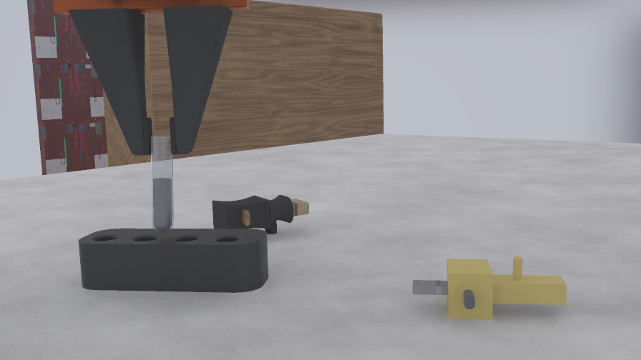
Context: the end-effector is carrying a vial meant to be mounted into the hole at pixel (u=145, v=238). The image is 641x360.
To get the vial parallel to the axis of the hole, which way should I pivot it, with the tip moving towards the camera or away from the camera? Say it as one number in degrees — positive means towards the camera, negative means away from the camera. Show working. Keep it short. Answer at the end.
If it were straight, the vial would be seen about 78° from end-on
It's seen about 78° from end-on
Its back end leans 78 - 78 = 0°
Answer: 0
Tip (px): (162, 233)
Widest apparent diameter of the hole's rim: 23 px
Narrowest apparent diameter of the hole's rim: 5 px
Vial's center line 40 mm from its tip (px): (161, 148)
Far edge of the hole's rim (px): (145, 235)
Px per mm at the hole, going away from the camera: 0.5
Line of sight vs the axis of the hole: 77 deg
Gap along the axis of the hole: 1.9 mm
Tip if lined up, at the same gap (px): (145, 234)
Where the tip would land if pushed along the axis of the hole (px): (163, 237)
